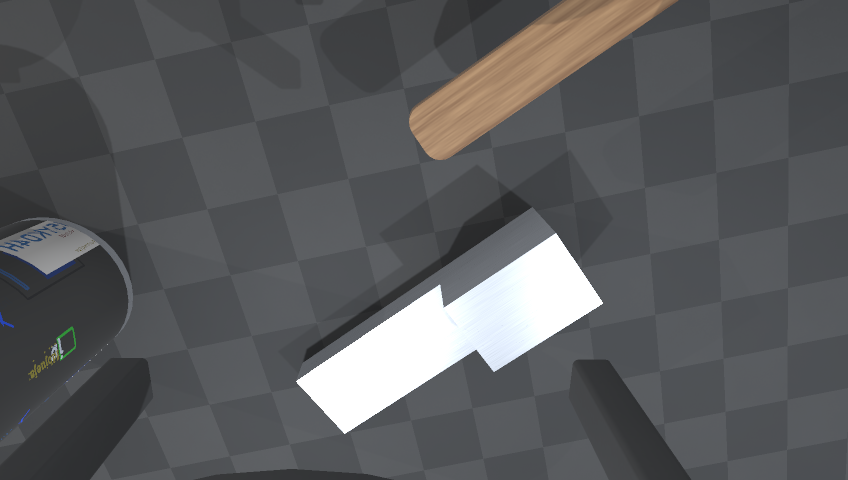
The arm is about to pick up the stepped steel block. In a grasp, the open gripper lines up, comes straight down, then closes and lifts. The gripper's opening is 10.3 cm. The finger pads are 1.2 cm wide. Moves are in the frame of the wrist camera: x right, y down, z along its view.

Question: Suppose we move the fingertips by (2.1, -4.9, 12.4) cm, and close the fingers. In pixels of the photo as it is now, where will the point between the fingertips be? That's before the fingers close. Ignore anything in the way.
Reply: (436, 210)

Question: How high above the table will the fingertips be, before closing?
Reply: 0.7 cm

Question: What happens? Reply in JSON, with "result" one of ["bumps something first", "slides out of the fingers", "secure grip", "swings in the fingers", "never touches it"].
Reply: {"result": "bumps something first"}
